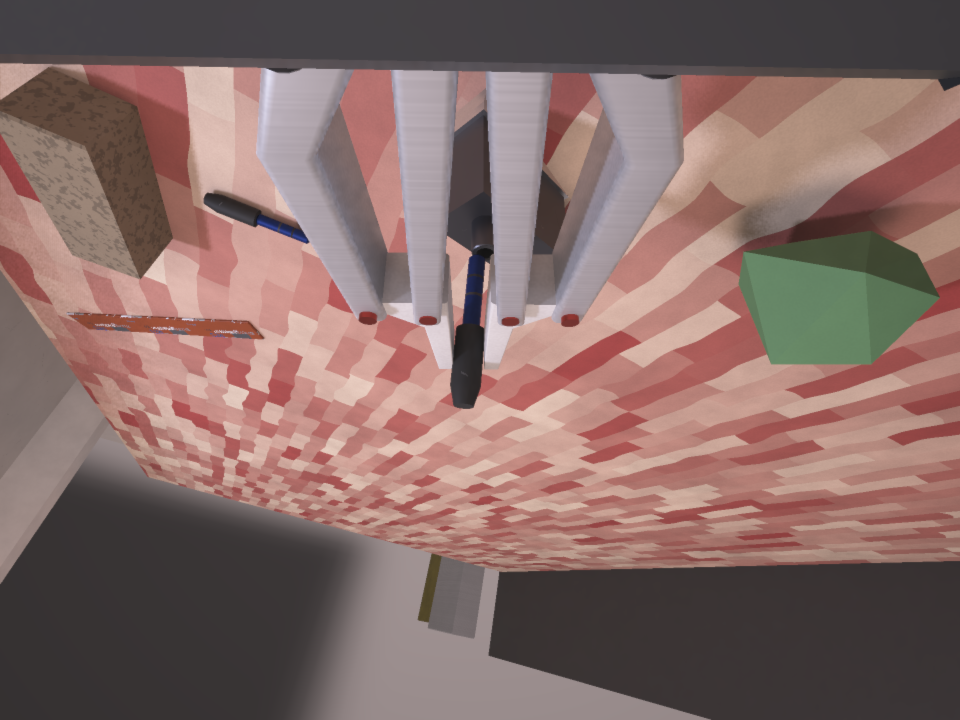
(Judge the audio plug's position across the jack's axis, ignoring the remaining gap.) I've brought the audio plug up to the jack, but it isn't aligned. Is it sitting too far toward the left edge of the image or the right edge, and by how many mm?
The left edge, 3 mm
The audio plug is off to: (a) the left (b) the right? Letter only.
a
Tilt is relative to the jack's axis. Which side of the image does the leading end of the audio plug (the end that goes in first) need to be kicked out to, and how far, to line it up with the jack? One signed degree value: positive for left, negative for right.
4°
